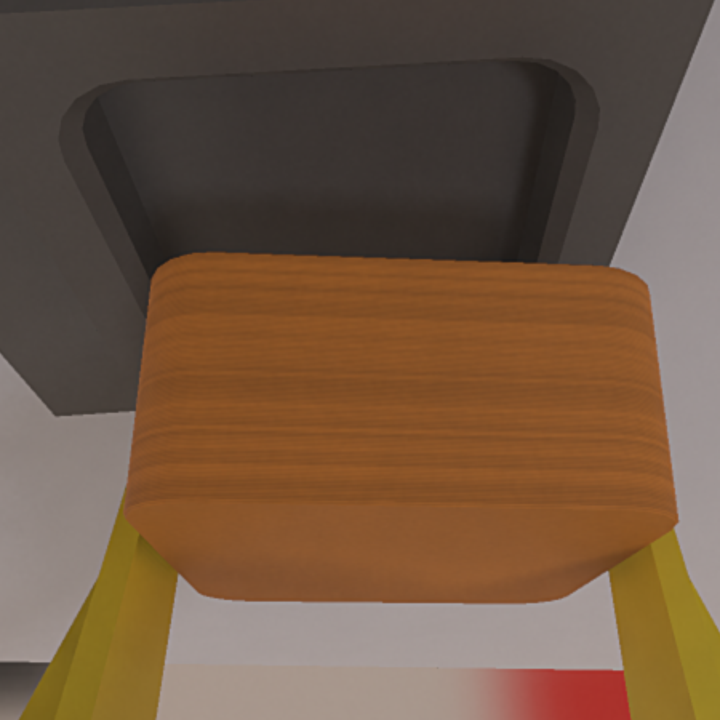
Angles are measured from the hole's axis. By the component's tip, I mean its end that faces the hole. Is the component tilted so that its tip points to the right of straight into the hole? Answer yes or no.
yes

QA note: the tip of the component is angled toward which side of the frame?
Right

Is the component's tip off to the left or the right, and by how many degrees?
The right, 4°

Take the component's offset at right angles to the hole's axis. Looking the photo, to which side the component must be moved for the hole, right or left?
Left

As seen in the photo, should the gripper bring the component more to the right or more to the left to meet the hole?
It should bring it more to the left.

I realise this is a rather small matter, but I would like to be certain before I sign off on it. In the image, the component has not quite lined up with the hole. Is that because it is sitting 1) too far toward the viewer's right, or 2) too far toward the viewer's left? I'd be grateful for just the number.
1

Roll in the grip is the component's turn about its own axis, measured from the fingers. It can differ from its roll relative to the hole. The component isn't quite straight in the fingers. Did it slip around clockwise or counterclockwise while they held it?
It slipped around clockwise, 3 degrees.

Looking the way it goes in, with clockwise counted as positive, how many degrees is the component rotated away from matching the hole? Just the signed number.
+3

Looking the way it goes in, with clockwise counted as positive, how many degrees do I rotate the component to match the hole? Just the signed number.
-3

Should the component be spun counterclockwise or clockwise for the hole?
Counterclockwise

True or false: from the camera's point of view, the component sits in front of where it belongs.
False

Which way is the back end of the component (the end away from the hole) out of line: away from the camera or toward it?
Away from the camera
